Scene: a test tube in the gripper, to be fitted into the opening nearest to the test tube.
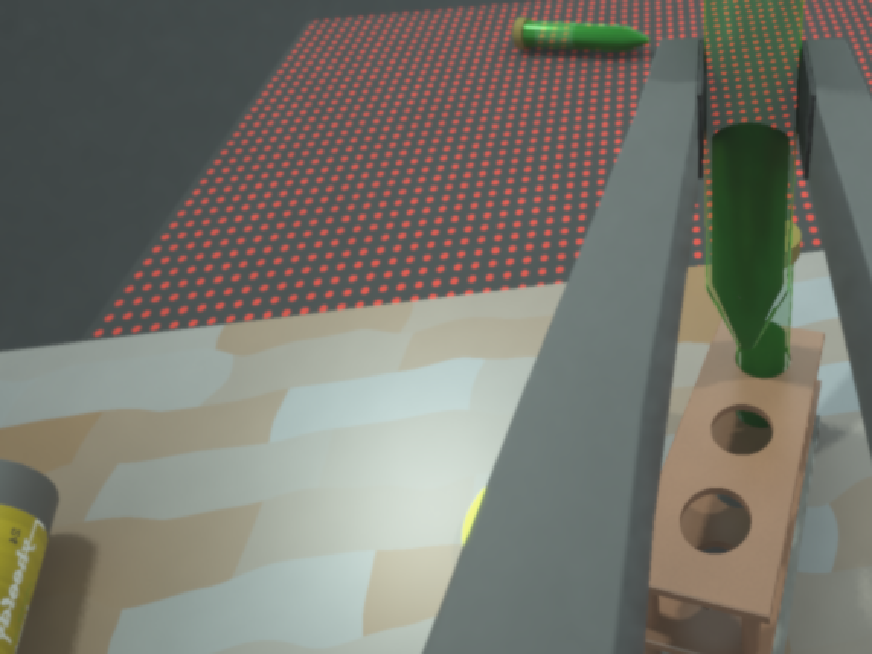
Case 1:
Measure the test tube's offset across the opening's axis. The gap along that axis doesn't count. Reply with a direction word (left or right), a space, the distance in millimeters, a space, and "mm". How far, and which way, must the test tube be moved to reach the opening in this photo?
left 7 mm

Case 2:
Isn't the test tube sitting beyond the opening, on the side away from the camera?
No

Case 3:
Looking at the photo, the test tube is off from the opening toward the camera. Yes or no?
Yes

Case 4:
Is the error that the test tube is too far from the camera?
No
